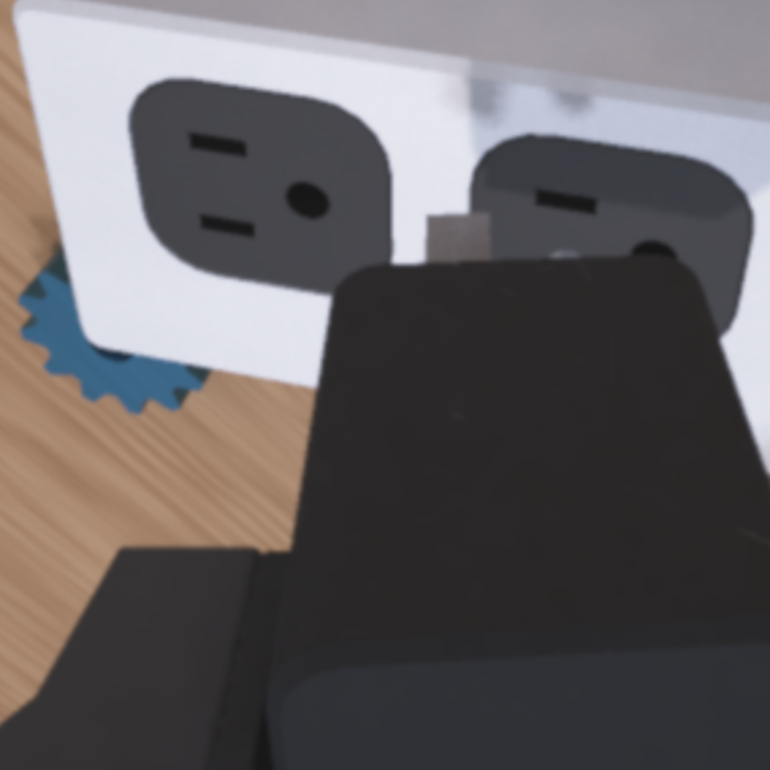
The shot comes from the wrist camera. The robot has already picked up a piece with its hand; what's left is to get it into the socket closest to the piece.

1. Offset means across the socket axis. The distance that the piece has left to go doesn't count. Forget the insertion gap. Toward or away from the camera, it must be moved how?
Away from the camera
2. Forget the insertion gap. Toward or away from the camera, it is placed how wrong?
Too much toward the camera
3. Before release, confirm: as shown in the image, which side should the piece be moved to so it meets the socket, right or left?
Right
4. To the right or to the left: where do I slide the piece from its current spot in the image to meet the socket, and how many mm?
To the right, 9.8 mm
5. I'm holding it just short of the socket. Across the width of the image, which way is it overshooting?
To the left.
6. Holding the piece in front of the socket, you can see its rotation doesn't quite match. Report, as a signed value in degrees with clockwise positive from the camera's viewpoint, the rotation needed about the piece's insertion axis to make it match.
+3 degrees
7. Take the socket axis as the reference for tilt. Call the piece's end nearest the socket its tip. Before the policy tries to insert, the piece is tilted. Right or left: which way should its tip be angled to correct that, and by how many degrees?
Right, 13 degrees
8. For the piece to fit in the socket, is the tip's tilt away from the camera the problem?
Yes
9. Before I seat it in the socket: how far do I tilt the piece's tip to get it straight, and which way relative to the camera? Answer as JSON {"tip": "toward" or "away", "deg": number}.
{"tip": "toward", "deg": 11}
